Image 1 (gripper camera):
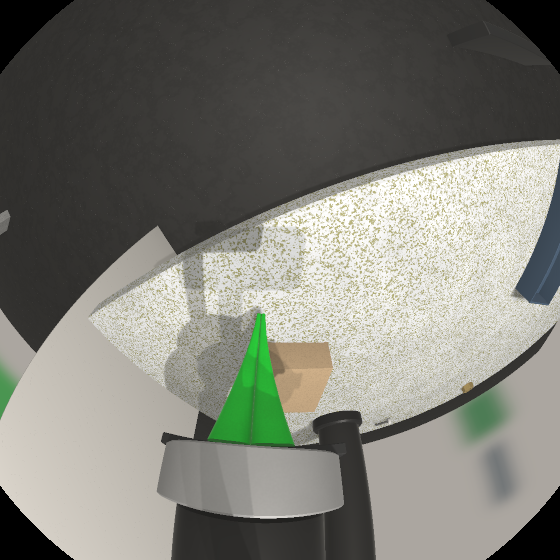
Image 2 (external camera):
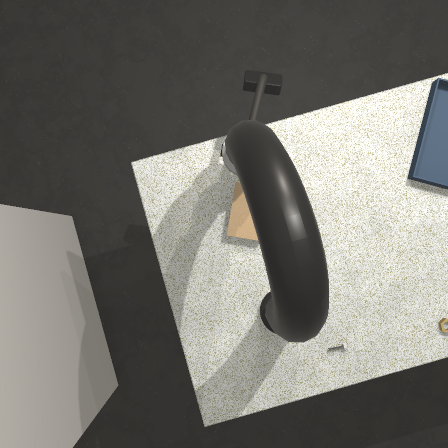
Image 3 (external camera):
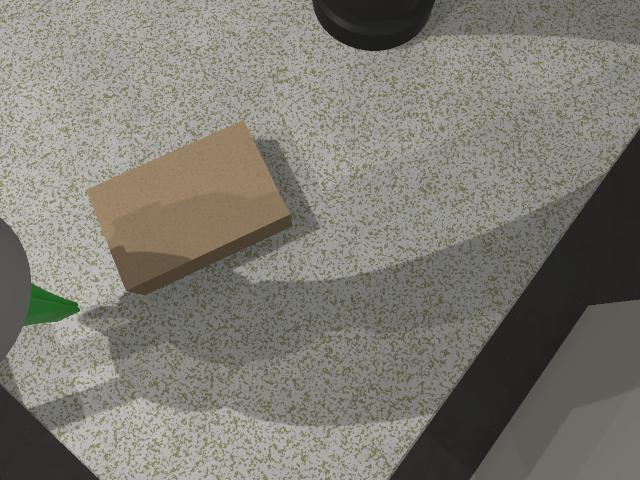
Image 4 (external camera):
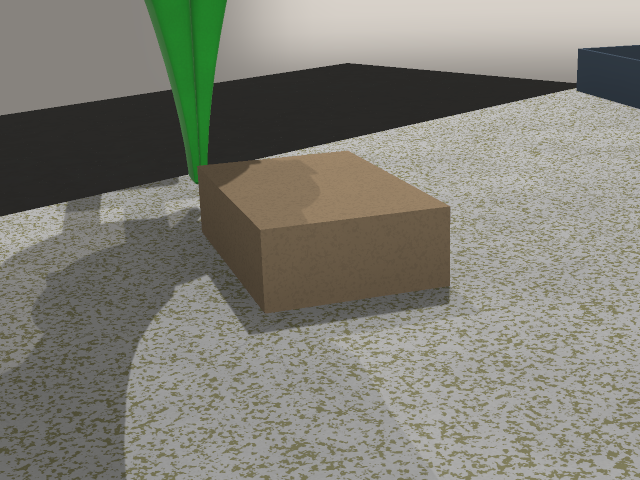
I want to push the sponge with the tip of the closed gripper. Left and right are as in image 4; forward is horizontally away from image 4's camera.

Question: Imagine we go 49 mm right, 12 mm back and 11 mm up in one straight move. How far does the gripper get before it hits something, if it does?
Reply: All the way
